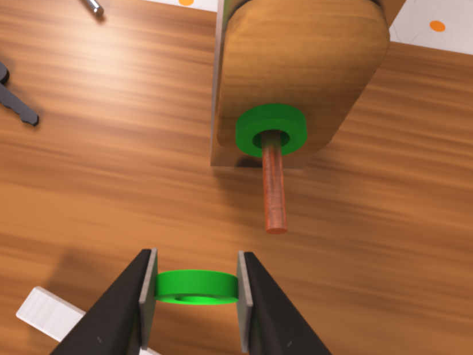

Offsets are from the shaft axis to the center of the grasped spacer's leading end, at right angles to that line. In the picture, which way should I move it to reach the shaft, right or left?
right
